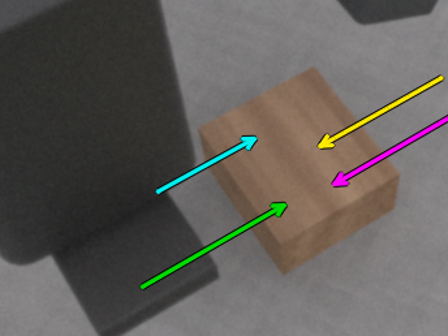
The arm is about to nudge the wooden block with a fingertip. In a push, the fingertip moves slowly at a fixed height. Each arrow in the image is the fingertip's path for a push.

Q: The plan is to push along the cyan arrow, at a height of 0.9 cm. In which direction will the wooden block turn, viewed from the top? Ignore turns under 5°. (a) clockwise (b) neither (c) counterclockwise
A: a
